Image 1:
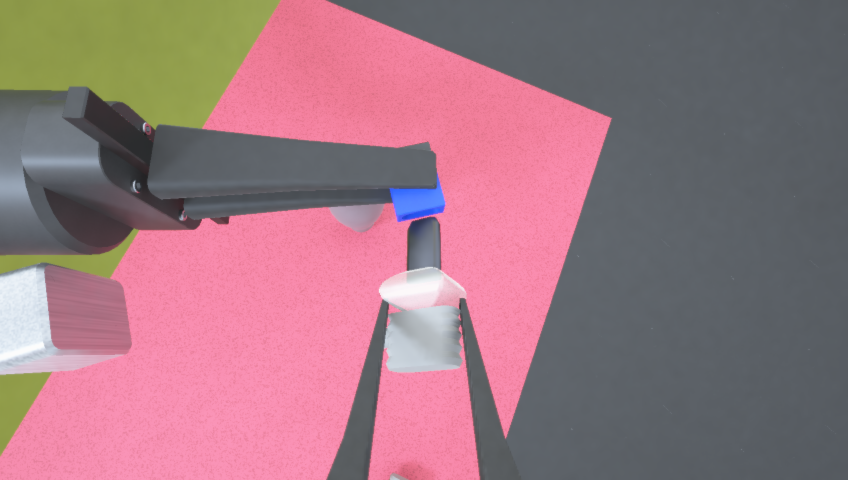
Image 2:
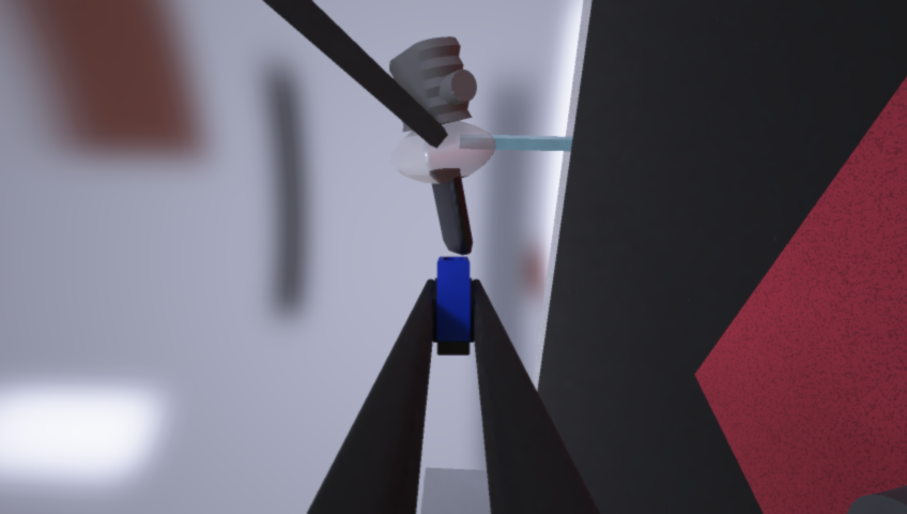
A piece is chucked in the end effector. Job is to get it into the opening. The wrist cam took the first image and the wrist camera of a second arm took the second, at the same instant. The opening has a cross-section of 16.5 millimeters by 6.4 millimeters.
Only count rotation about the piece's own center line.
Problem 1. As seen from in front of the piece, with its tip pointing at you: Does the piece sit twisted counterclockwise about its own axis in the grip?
No

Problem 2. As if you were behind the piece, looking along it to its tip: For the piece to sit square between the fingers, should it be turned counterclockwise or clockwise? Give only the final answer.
Clockwise

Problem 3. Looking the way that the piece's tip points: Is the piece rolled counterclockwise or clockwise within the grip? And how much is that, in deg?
Counterclockwise, 27.4 degrees

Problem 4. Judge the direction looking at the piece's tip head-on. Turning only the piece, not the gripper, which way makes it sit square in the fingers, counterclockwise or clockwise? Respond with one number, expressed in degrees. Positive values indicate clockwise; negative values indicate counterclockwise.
-27.4
